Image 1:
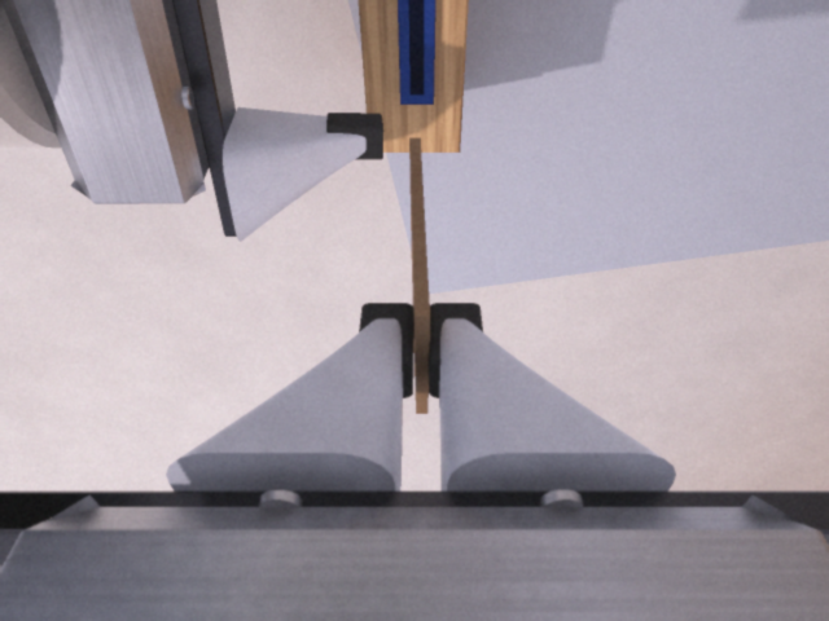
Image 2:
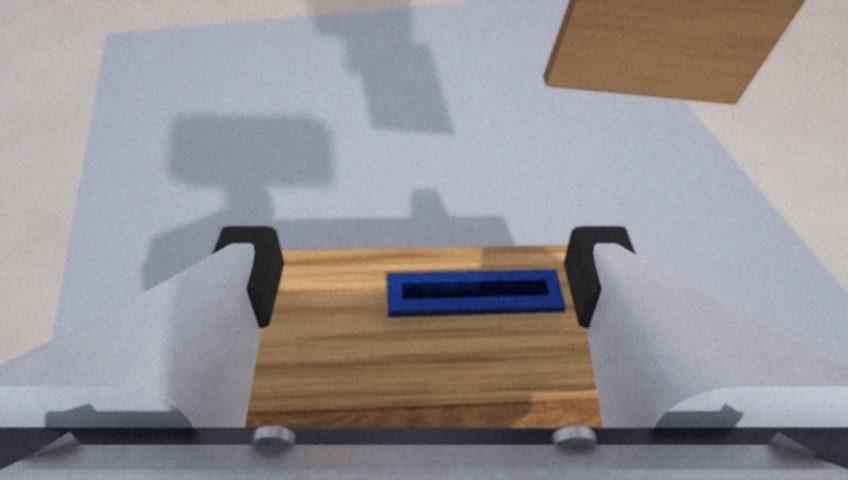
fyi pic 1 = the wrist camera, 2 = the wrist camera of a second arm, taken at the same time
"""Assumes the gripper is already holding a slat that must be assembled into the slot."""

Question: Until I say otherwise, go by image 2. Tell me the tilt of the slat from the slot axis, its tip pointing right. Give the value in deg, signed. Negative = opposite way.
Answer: -5
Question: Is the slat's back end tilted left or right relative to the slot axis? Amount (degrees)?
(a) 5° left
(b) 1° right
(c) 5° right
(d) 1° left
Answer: c
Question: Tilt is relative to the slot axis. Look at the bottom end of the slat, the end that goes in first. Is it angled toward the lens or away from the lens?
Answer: toward
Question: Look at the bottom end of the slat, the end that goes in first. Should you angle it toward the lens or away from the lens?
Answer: away
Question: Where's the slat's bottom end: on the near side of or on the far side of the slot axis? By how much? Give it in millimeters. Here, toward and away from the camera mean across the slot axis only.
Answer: 9 mm to the far side
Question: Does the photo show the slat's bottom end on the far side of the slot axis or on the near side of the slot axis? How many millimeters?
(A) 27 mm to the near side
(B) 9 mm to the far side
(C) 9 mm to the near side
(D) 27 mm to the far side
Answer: B
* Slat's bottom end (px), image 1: x=415, y=195
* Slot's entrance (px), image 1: x=416, y=36
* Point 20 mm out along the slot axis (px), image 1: x=415, y=59
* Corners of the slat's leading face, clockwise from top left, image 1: x=409, y=137, x=420, y=137, x=420, y=243, x=411, y=244
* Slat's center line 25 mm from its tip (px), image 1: x=418, y=263
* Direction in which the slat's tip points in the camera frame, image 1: [-0.03, -0.77, 0.64]
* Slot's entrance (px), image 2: x=475, y=289
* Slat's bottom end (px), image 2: x=640, y=91
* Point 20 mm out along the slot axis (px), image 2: x=486, y=237
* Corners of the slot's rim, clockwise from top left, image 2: x=401, y=283, x=546, y=279, x=549, y=295, x=402, y=299
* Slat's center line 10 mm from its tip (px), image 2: x=668, y=36
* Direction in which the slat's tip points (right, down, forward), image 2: [-0.15, 0.66, 0.74]
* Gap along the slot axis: 57 mm
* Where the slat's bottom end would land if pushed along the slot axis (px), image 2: x=561, y=285
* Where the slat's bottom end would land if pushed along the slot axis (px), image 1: x=418, y=105
